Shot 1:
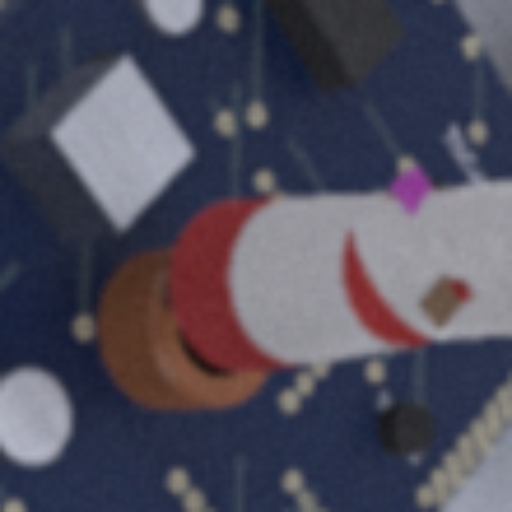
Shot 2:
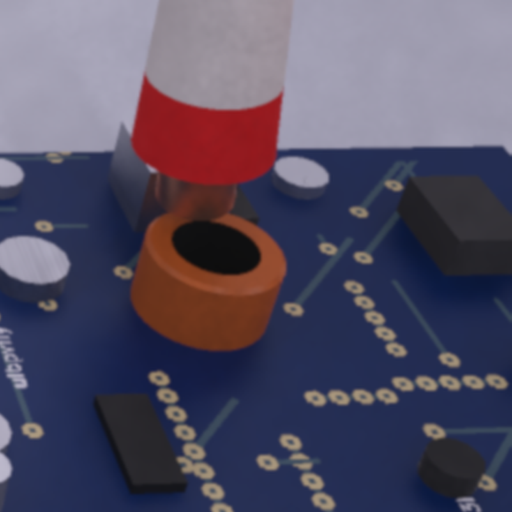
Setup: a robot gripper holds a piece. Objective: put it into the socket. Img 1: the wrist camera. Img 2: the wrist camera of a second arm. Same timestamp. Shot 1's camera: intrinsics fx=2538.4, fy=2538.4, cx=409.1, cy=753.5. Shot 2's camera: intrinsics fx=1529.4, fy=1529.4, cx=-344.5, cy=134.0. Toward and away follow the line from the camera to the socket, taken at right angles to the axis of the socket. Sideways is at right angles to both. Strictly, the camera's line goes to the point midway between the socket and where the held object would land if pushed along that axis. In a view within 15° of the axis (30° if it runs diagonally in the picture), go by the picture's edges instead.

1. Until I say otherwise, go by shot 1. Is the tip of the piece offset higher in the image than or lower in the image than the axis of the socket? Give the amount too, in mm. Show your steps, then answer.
Tip at (198, 291), socket at (217, 325)
Gap along the axis ≈ 2.4 mm
Pushed straight in, it lands at (179, 293)
Its miss has a component of 35.3 px toward the top of the picture
Scale that way ≈ 13.22 px/mm
Offset = 35.3 / 13.22 = 2.7 mm
=> 2.7 mm higher
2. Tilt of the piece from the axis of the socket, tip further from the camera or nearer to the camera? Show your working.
Tip at (198, 291)
30 mm back along its center line: (439, 267)
If it were straight, that would be at (471, 257)
The difference has a component of 31.9 px nearer to the camera
At about 10.91 px/mm, that's 31.9 / 10.91 = 2.9 mm
Its rear end leans asin(2.9 / 30) = 6° that way, so its tip points further from the camera
=> Further
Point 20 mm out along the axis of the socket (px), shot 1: (389, 306)
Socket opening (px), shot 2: (216, 247)
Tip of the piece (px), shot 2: (193, 199)
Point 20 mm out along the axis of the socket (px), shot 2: (272, 64)
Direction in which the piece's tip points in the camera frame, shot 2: [0.06, 0.84, 0.54]
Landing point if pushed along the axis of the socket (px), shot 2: (187, 220)
